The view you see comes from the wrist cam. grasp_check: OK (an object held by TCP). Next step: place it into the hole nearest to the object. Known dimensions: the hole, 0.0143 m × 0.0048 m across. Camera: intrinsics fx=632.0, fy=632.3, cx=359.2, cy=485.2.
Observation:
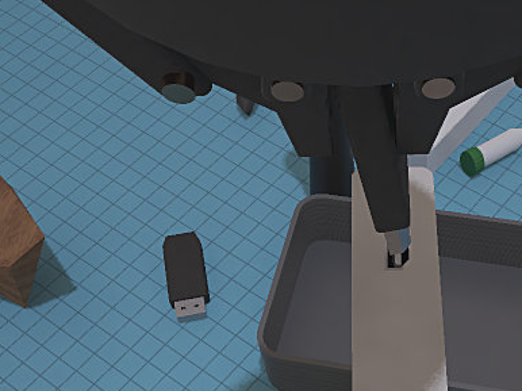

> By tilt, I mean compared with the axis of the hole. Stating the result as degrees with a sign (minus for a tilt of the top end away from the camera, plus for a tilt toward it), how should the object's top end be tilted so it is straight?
-2°

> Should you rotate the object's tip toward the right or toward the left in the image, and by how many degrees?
Toward the left, 12°

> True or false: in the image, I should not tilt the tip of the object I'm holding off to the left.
False

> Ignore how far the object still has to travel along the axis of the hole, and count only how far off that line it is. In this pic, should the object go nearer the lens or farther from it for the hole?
Farther
